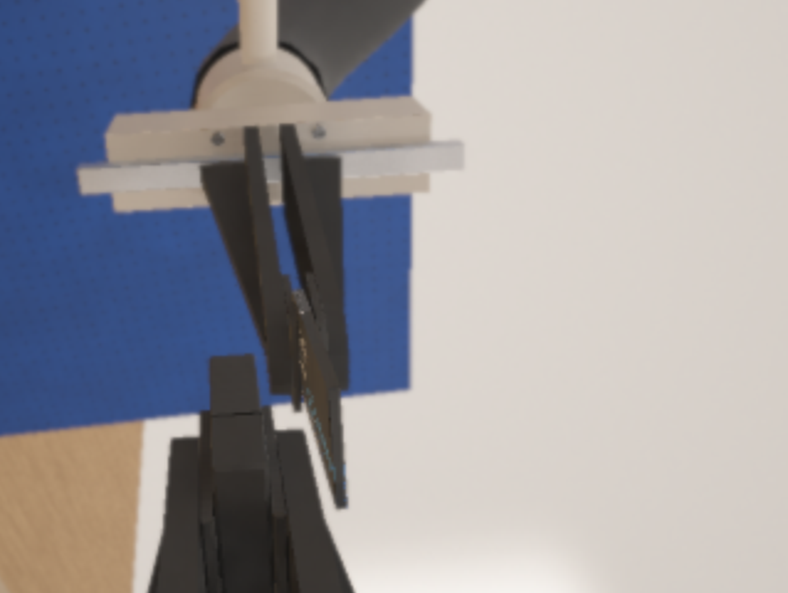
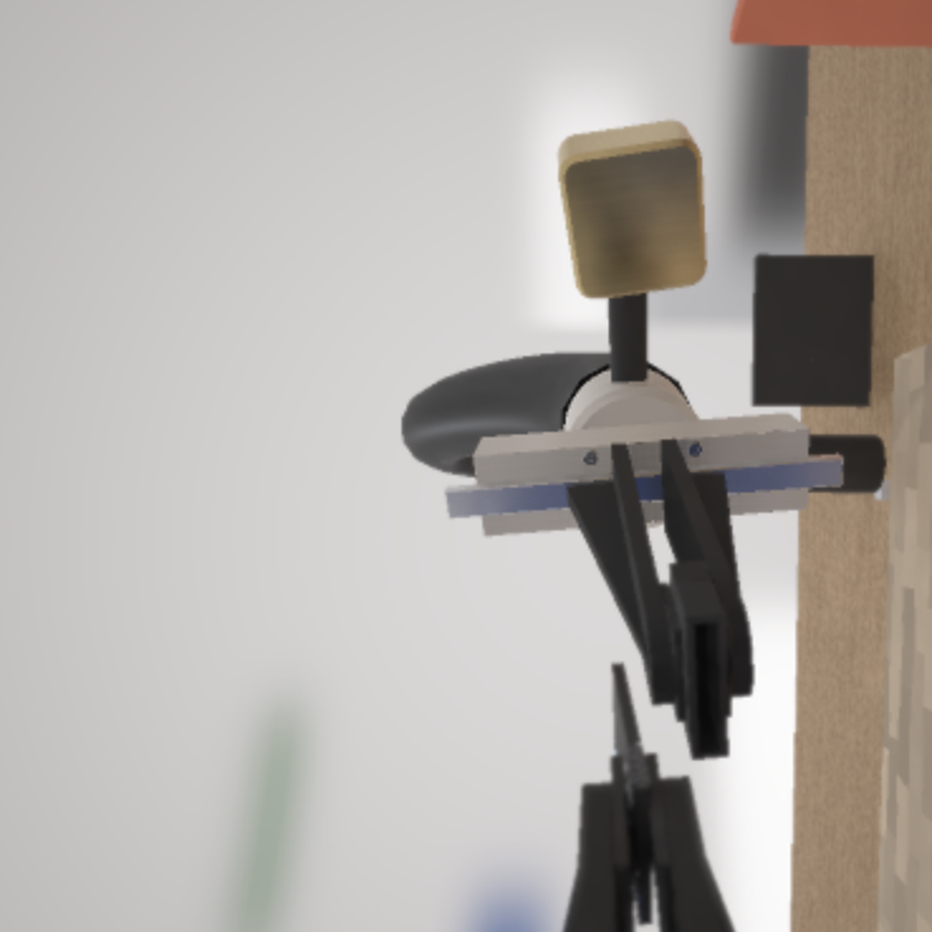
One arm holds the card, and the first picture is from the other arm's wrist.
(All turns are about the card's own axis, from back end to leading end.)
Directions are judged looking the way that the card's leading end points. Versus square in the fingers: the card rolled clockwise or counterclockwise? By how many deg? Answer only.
3° clockwise
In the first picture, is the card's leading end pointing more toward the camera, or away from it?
toward
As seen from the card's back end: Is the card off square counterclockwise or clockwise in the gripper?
clockwise
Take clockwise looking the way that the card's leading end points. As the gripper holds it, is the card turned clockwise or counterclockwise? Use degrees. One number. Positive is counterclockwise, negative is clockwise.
-3
